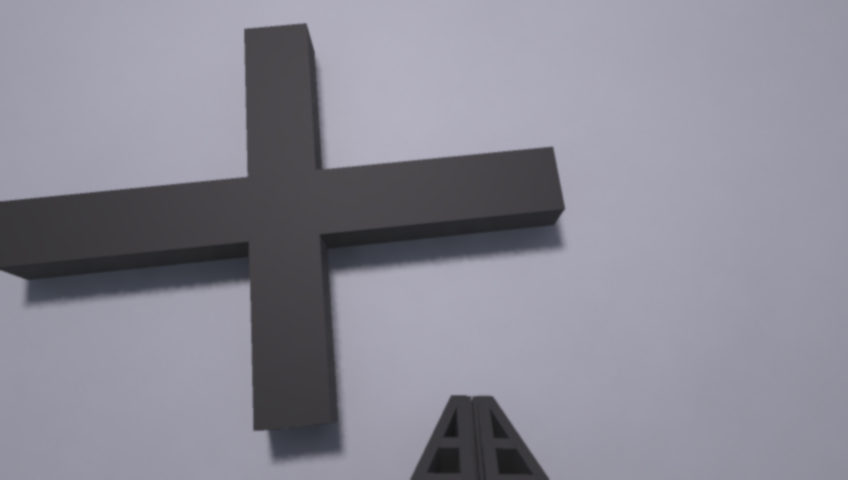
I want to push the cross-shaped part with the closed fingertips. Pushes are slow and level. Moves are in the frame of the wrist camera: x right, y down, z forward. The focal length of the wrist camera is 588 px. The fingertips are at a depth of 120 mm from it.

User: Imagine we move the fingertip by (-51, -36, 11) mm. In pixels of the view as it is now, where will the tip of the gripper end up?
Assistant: (240, 242)

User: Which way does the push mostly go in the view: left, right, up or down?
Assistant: left

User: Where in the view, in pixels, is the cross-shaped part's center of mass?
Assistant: (288, 213)

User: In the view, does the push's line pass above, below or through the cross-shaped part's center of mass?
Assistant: Below it

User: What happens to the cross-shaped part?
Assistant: It slides, and turns clockwise by about 30° (seen from above).
